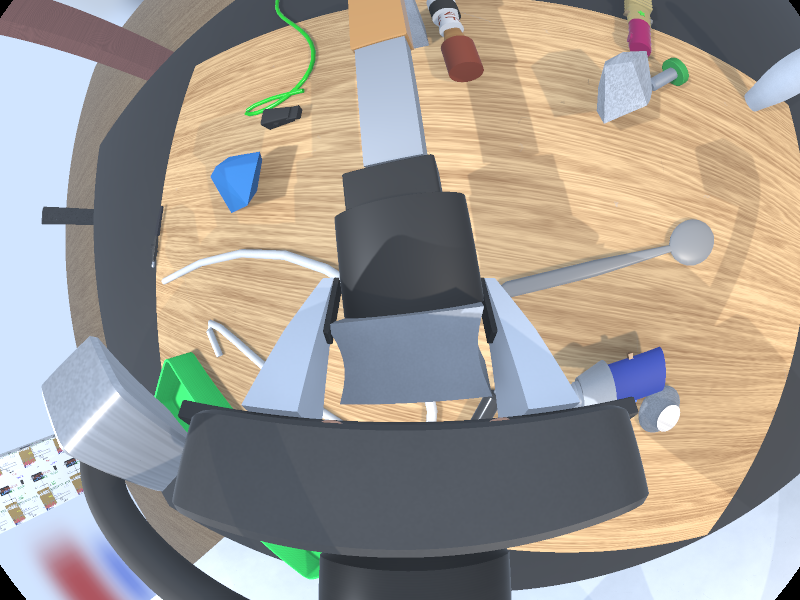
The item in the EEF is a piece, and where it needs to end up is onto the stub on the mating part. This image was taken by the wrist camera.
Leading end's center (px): (392, 172)
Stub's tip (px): (396, 164)
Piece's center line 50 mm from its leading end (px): (411, 305)
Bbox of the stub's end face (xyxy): [363, 153, 428, 173]
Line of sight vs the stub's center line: 69 degrees
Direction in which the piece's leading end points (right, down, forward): [-0.14, -0.99, -0.02]
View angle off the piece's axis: 68 degrees
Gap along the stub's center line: 3.5 mm
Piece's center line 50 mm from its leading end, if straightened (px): (407, 305)
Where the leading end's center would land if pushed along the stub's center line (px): (391, 164)

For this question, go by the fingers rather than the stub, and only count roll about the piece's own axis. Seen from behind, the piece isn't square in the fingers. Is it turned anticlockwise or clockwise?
anticlockwise

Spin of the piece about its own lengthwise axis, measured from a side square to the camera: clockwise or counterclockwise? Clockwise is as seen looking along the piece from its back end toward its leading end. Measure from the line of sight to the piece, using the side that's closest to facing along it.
Counterclockwise

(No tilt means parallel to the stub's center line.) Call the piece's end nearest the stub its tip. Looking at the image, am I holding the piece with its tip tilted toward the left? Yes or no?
Yes

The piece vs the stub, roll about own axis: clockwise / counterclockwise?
Clockwise

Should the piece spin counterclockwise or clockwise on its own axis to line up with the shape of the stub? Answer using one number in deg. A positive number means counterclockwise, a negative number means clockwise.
4

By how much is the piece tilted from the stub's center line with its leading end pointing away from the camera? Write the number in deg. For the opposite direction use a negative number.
3

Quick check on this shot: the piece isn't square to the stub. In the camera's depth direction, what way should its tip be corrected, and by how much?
Toward the camera, 3°
